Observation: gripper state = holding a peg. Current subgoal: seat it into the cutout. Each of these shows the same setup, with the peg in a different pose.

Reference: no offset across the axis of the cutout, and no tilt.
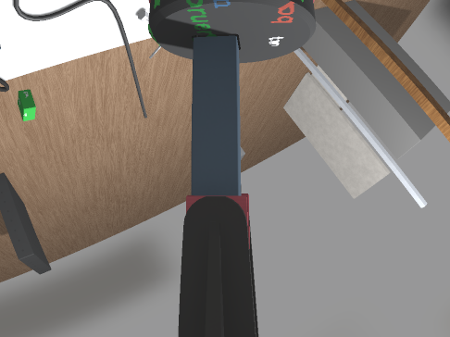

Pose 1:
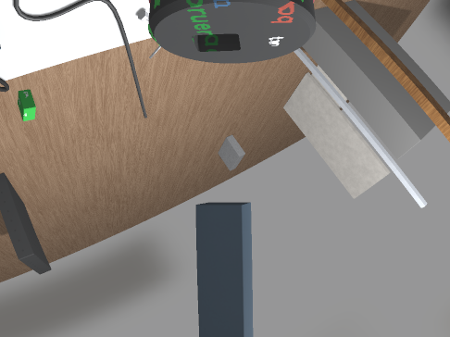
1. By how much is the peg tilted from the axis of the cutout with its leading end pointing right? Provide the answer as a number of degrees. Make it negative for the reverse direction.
-1
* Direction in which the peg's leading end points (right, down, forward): [-0.02, -0.96, 0.28]

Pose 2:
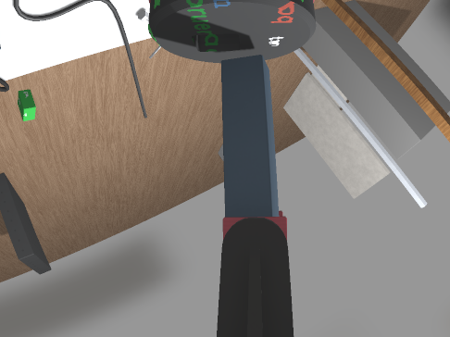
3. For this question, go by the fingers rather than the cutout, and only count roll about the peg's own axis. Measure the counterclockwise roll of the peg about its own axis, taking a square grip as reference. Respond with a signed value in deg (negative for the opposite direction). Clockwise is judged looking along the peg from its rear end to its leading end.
11
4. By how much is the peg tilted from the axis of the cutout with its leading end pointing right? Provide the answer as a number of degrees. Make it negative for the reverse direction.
-1
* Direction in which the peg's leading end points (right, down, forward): [-0.03, -0.92, 0.39]
